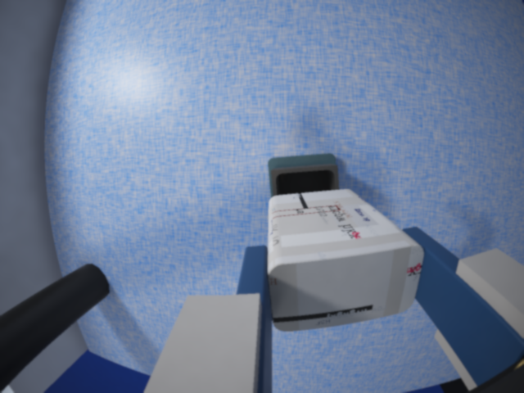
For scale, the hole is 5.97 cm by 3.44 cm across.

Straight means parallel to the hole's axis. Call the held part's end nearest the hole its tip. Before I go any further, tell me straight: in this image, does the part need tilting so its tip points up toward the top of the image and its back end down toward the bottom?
No
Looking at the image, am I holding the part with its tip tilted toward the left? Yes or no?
Yes
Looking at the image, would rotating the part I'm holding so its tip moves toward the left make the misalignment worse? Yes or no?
Yes
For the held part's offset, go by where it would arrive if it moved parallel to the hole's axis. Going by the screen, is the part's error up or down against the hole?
The error is down on the screen.
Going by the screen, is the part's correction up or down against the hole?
The correction is up on the screen.
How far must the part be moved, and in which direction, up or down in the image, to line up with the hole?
6 mm up
